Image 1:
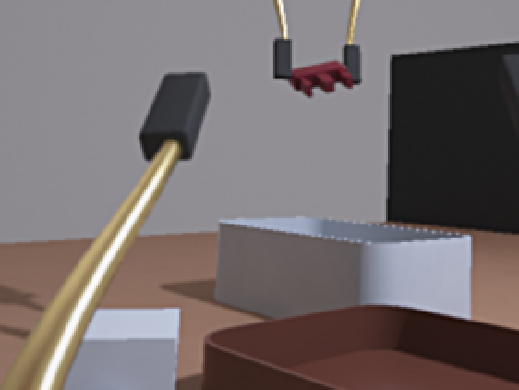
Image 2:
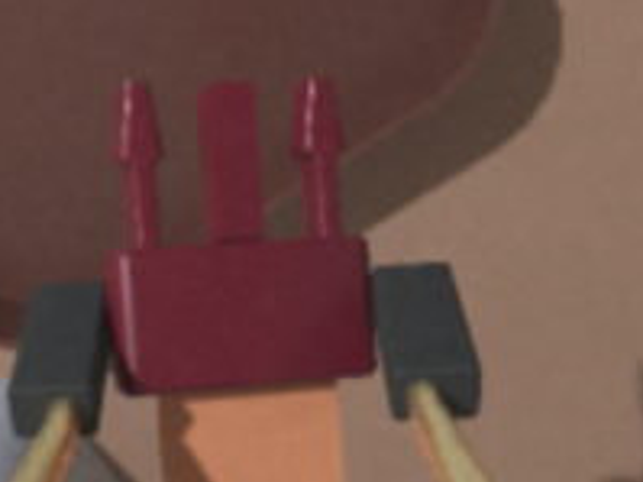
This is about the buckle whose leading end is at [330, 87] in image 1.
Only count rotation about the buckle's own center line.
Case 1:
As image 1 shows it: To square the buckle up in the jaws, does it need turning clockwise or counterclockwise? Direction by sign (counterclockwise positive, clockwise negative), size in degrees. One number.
-16
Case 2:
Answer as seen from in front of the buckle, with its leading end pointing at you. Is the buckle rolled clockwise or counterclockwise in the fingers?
Counterclockwise
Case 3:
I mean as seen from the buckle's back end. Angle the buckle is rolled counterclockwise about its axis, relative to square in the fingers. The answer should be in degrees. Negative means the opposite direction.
-16
